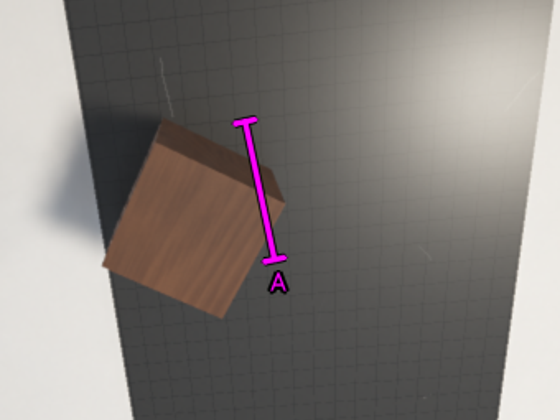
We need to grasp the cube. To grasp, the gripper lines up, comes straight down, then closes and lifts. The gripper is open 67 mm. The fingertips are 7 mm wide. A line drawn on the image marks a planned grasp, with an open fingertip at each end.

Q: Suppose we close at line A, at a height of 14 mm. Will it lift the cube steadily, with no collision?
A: No.
